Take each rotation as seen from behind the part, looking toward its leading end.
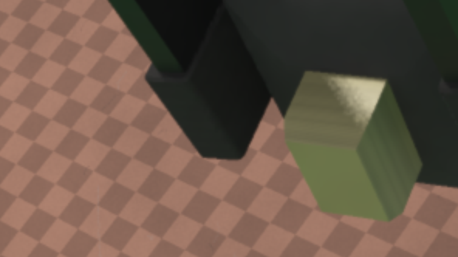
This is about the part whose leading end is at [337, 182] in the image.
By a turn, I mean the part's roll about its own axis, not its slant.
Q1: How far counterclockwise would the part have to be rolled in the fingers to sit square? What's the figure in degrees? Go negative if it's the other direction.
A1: -6
